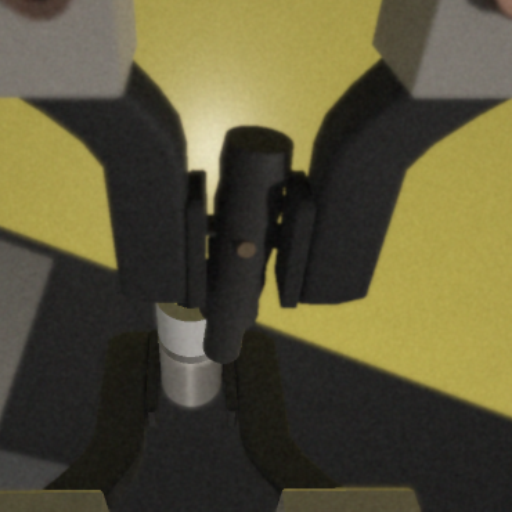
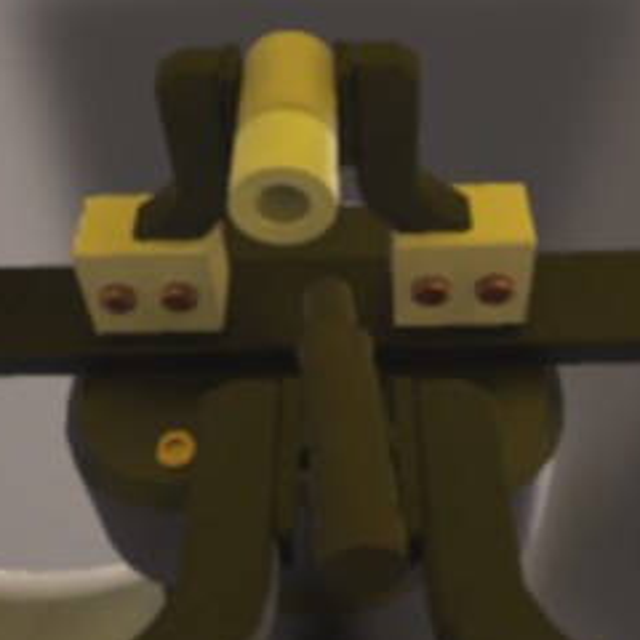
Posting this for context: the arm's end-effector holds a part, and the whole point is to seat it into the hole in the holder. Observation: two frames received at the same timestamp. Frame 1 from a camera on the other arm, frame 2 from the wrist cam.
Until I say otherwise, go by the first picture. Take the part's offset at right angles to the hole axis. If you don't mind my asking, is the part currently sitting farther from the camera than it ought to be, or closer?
closer

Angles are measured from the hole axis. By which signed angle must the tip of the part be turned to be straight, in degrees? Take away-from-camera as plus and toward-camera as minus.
+6°

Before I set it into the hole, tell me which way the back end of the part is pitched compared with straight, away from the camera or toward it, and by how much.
Away from the camera by 6°

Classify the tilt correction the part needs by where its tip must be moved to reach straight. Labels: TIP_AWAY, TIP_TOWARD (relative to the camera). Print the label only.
TIP_AWAY

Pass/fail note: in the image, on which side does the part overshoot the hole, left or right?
Right

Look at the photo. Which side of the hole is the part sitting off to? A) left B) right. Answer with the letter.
B

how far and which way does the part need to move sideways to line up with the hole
4 mm left

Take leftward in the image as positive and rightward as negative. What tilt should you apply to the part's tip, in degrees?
-5°

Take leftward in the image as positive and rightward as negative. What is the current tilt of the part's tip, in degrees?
5°

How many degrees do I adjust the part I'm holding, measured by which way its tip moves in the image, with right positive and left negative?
5°
